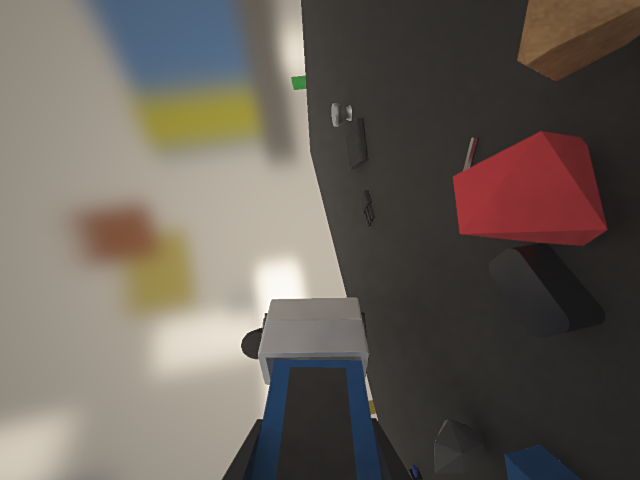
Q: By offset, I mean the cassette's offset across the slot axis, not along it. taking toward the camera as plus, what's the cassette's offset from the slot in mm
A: +2 mm
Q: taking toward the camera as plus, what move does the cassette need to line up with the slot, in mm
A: -2 mm
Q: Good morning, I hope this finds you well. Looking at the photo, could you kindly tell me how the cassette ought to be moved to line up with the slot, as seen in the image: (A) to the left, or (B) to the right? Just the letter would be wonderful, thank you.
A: A
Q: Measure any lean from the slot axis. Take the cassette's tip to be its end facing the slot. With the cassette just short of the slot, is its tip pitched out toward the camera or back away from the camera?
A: Back away from the camera
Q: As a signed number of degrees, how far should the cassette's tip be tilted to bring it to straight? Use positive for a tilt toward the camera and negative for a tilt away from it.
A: +3.4°
